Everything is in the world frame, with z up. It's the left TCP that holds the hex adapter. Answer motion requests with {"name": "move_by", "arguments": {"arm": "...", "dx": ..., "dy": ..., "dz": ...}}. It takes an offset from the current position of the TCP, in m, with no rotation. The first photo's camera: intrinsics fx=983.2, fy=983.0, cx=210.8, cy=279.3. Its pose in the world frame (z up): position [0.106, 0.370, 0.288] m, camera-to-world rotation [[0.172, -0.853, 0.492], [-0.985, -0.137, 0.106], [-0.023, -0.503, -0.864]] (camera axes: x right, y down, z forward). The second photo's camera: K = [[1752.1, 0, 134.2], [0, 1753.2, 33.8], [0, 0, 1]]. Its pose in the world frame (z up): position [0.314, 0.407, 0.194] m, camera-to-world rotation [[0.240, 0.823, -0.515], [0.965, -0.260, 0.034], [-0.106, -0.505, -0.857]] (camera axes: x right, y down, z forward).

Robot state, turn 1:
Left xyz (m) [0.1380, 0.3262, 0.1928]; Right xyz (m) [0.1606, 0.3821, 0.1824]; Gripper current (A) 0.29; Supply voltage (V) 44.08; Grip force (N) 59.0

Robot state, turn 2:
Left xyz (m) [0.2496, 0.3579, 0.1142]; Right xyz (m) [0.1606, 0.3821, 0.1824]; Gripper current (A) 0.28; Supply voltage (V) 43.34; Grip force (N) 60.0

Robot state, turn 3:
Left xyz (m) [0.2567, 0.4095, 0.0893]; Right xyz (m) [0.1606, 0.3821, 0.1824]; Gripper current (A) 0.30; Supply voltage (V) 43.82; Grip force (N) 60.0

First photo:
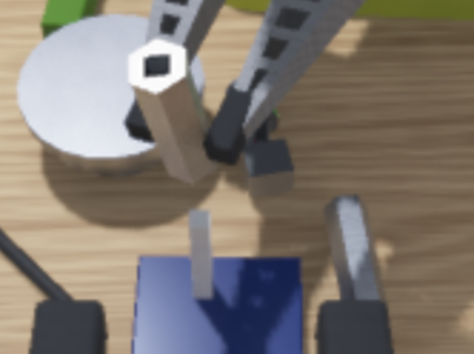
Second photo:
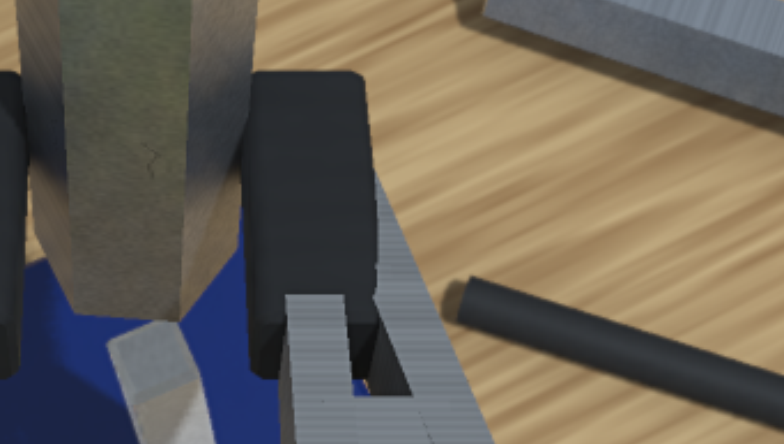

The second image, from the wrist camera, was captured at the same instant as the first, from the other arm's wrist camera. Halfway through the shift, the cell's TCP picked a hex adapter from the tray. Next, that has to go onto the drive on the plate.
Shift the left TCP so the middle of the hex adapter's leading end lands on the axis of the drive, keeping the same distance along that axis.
{"name": "move_by", "arguments": {"arm": "left", "dx": -0.0009, "dy": -0.0010, "dz": 0.0000}}
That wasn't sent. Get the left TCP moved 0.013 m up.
{"name": "move_by", "arguments": {"arm": "left", "dx": 0.0000, "dy": 0.0000, "dz": 0.0130}}
